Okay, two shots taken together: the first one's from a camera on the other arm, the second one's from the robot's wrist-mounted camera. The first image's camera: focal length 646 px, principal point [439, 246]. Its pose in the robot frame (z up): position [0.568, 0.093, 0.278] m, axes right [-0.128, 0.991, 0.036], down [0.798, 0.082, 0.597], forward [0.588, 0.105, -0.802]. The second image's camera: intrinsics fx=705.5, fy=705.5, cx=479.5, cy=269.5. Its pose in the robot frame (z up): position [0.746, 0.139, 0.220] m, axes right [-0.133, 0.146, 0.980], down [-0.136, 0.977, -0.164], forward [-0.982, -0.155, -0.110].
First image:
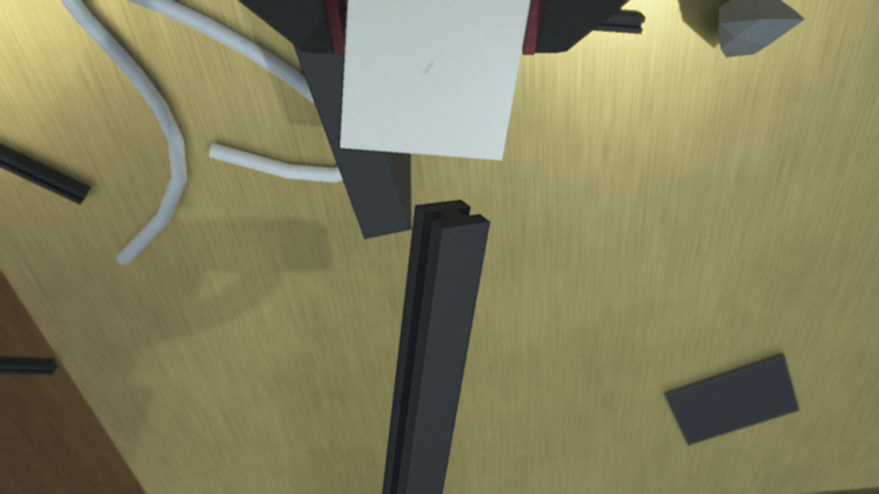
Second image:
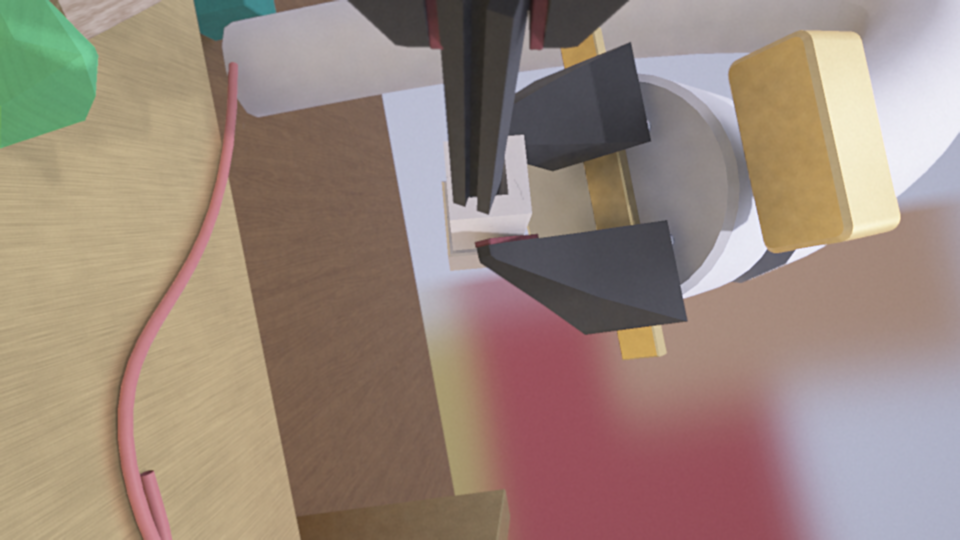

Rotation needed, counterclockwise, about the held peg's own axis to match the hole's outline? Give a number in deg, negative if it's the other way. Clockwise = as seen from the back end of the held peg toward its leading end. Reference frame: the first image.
+24
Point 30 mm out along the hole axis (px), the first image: [393, 336]

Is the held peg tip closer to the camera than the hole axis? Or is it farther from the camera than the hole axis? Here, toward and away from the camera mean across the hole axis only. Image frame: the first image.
Farther

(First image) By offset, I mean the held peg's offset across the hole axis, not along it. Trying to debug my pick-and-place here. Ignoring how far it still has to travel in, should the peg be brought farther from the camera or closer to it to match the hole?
Closer
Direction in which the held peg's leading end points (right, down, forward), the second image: [-0.02, 0.16, 0.99]
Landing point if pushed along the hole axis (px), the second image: [476, 207]
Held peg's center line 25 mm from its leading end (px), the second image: [479, 149]
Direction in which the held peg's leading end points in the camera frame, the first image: [0.12, -0.88, -0.46]
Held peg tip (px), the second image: [476, 191]
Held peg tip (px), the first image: [452, 213]
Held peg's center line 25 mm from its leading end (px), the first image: [430, 364]
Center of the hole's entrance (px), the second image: [487, 177]
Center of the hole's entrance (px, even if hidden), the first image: [416, 128]
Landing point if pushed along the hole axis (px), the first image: [464, 125]

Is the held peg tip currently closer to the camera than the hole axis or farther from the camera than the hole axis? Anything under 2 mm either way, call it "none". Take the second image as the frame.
Closer

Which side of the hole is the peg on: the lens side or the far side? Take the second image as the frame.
the lens side

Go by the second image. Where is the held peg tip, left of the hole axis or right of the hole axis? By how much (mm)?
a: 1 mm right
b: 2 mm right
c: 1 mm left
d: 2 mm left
d
